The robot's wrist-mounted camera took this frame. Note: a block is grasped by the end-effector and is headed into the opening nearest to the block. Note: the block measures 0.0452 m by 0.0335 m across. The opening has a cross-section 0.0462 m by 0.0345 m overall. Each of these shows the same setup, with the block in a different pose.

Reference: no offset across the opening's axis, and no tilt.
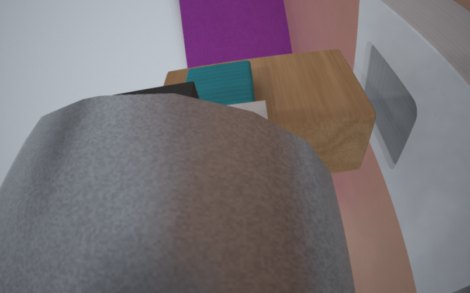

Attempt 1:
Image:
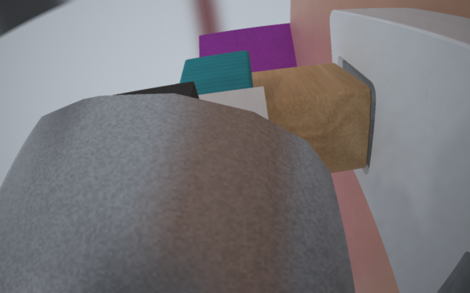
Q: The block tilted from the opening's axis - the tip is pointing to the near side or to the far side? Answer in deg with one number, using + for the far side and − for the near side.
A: 2
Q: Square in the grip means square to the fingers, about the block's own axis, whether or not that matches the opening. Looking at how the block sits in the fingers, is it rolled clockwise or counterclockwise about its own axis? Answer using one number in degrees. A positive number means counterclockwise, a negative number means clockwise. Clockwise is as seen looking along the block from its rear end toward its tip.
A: 22
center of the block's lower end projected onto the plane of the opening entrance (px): [353, 109]
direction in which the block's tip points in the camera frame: [0.98, -0.12, -0.15]

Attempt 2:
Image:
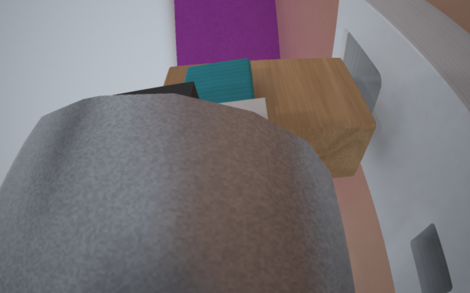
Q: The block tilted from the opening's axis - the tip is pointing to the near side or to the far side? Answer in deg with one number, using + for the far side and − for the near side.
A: 0
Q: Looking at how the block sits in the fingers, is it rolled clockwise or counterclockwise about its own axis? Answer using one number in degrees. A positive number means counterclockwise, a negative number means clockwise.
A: 0
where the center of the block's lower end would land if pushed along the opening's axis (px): [370, 113]
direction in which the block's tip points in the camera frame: [0.99, -0.05, -0.08]

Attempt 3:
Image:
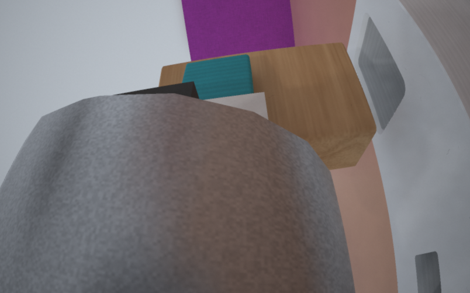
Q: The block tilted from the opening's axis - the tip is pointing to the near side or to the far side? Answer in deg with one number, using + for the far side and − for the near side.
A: 1
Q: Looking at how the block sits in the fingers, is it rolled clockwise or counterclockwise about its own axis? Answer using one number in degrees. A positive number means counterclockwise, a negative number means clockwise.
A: -13
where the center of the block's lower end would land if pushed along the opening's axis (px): [386, 101]
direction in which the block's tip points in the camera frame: [0.98, -0.12, -0.15]
